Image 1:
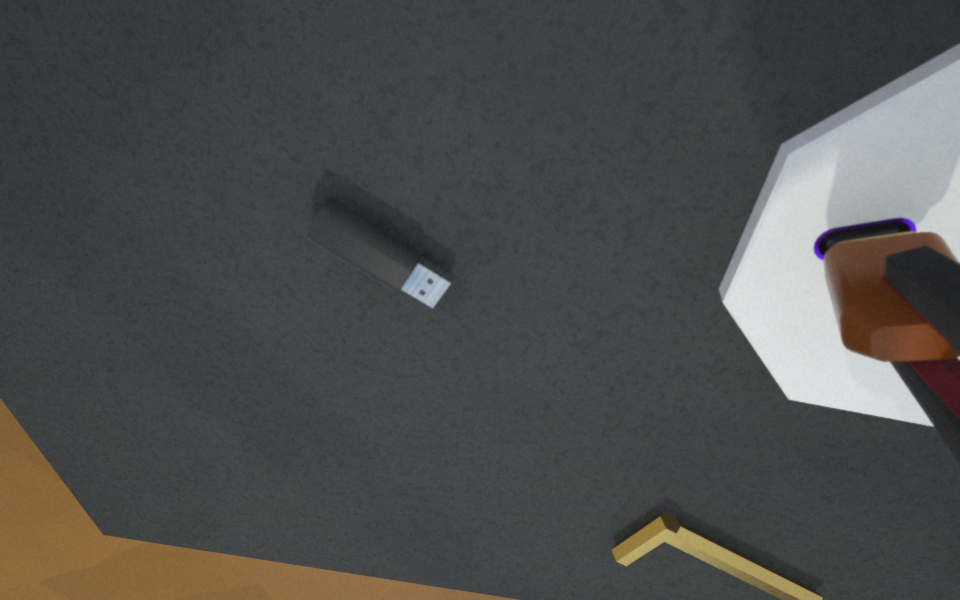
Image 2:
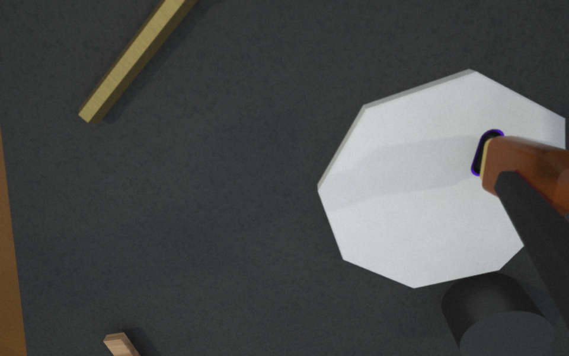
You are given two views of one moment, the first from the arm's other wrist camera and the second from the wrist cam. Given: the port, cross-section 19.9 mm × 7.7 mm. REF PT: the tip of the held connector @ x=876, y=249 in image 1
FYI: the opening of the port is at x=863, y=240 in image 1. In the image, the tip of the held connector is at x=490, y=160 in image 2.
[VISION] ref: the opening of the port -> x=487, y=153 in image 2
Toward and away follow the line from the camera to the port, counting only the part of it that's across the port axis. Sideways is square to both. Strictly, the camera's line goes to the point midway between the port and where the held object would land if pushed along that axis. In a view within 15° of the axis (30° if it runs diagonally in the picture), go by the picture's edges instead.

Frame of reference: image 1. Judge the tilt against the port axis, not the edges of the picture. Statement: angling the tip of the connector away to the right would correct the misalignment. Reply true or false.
false

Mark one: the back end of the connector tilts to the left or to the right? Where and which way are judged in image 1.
left

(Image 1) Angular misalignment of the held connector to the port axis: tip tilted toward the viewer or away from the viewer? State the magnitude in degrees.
away, 9 degrees

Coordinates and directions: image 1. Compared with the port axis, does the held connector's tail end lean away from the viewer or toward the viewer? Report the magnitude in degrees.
toward, 9 degrees

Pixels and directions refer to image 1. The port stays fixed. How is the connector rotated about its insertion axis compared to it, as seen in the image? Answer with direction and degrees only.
counterclockwise 4 degrees

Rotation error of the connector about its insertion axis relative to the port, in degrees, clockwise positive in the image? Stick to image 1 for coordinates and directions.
-4

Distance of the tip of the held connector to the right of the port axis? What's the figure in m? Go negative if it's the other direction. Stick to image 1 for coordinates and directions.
0.001

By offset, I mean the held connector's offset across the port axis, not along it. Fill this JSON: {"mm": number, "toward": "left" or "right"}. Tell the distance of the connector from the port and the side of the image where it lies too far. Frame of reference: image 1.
{"mm": 1, "toward": "right"}

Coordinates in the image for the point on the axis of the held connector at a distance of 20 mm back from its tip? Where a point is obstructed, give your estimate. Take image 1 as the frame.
x=895, y=291

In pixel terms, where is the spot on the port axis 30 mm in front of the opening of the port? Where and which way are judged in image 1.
x=918, y=311

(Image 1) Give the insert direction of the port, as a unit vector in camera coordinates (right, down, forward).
[0.18, -0.58, 0.79]

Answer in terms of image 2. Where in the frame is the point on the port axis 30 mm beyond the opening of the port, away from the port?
x=528, y=186

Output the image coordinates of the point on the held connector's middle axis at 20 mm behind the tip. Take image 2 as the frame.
x=524, y=174

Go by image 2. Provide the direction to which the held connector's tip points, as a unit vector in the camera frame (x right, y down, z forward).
[-0.02, -0.31, 0.95]

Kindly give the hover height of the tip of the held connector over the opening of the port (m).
0.004 m

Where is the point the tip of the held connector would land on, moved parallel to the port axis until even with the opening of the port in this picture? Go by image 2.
x=485, y=156

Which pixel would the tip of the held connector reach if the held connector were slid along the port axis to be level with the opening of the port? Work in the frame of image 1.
x=869, y=240
